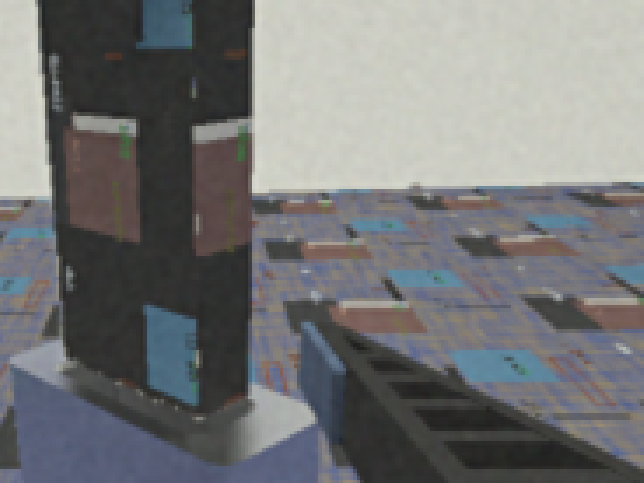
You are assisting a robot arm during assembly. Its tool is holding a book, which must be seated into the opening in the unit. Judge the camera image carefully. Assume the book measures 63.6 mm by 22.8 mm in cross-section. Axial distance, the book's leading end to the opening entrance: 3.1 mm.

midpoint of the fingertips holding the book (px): [142, 39]
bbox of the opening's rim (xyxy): [55, 346, 257, 434]

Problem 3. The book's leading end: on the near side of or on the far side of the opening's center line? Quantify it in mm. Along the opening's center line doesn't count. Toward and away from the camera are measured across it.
Can't tell exactly from this view: somewhere between 9.0 mm to the near side and 2.0 mm to the far side. I'd look again from closer, or from another side.

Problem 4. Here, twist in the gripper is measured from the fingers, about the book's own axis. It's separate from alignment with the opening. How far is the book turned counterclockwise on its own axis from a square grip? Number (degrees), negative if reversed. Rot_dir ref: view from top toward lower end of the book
-30
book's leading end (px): [151, 375]
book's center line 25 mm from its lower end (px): [149, 298]

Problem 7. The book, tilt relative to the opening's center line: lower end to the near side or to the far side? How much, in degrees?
0 degrees

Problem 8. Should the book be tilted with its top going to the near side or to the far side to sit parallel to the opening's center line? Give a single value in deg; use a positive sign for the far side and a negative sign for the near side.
0
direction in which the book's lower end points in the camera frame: [0.04, 0.93, 0.36]

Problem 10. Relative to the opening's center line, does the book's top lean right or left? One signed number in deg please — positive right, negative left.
0
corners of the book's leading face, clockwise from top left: [64, 357], [112, 340], [251, 396], [200, 420]
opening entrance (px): [150, 385]
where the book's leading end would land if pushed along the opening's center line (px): [152, 384]
